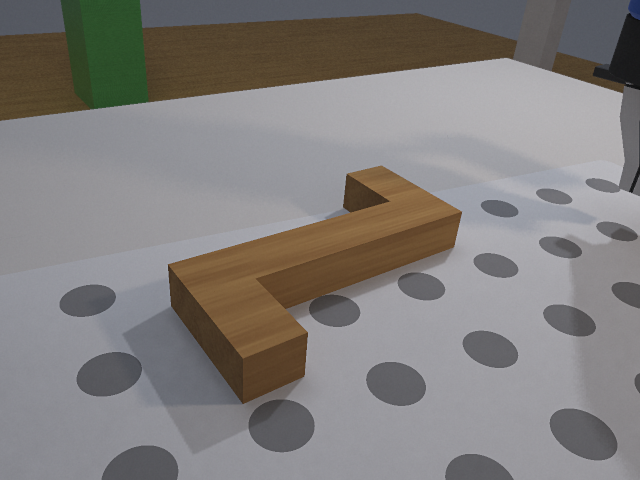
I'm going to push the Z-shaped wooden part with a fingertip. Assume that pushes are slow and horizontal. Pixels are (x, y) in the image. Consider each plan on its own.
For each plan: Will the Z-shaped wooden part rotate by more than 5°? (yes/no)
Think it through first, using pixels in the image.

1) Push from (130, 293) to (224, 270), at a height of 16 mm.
Center of mass: (329, 254)
Looking along the push, its line passes 1 mm left of the center of mass.
That leaves almost no lever to turn it.
Answer: no

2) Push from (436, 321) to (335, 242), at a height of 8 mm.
Center of mass: (329, 254)
Looking along the push, its line passes 14 mm right of the center of mass.
Pushing on the right turns it counterclockwise.
Answer: yes
